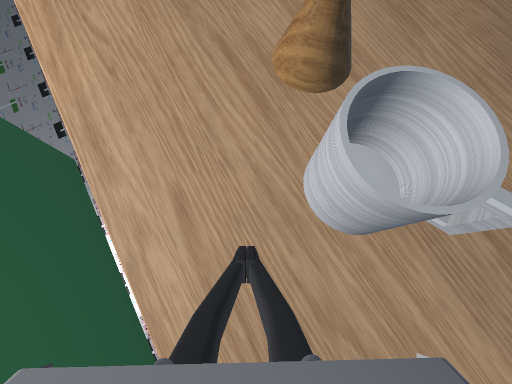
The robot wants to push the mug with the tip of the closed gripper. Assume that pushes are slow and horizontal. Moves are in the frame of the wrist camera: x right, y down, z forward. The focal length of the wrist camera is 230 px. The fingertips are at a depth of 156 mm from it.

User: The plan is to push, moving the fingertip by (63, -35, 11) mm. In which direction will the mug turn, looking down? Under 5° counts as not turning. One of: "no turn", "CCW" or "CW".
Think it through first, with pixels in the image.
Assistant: The push goes from (246, 255) to (333, 204).
In the image, it goes mostly right.
The center of mass is at (381, 174). Projected to the push's height, it's at (365, 185).
The push's line passes through the center of mass.
Pushing right, through the center of mass, slides it with almost no turn.
Answer: no turn

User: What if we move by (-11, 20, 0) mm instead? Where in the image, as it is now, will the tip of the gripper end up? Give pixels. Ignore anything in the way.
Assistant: (231, 285)
